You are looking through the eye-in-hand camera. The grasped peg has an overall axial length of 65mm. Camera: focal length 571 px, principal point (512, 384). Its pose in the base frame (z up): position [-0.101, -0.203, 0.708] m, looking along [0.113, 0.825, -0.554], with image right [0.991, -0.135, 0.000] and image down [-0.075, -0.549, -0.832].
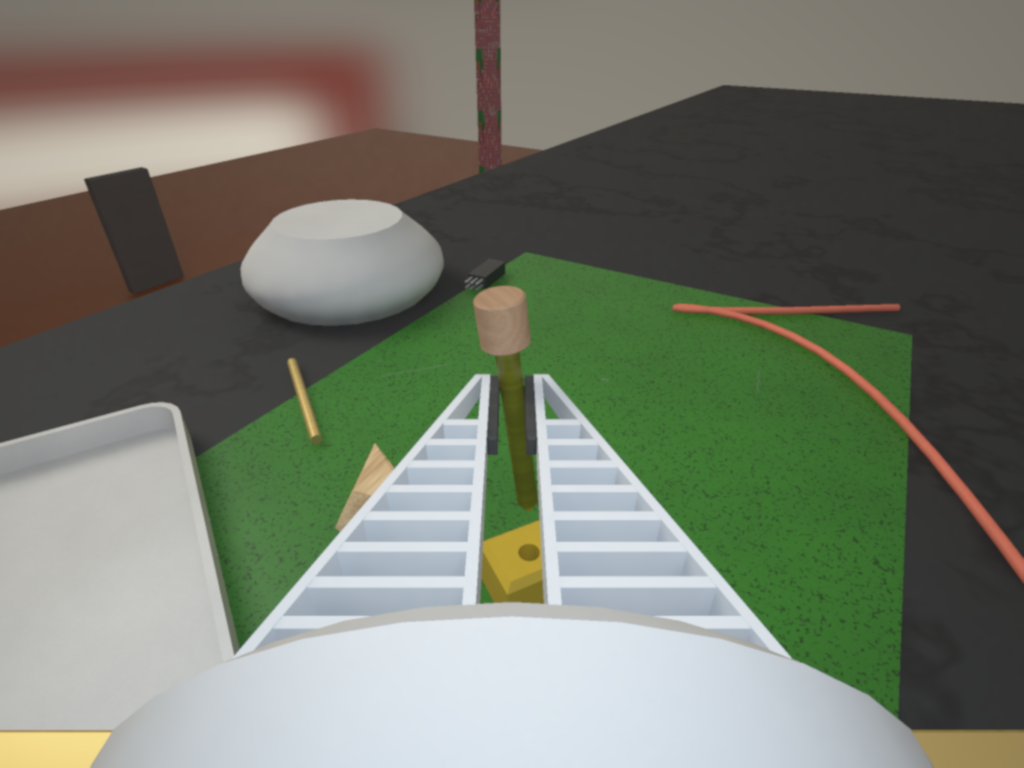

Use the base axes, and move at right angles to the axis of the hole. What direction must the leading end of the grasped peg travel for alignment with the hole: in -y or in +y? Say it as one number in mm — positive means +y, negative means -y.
-7.0

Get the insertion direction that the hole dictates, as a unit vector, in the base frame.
[0.00, 0.00, -1.00]

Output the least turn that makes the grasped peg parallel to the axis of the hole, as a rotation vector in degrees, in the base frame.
[1, 7, 0]

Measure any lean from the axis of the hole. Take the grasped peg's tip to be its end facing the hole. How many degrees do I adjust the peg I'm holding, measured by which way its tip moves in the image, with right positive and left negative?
-7°

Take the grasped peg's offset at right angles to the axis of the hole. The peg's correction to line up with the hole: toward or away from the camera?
Toward

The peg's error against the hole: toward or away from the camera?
Away
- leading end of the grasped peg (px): (528, 509)
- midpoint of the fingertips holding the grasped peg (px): (511, 382)
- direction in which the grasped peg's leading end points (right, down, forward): [0.11, 0.83, 0.55]
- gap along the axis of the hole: 9.2 mm
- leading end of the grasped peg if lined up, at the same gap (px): (529, 529)
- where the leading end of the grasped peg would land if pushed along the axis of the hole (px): (528, 532)
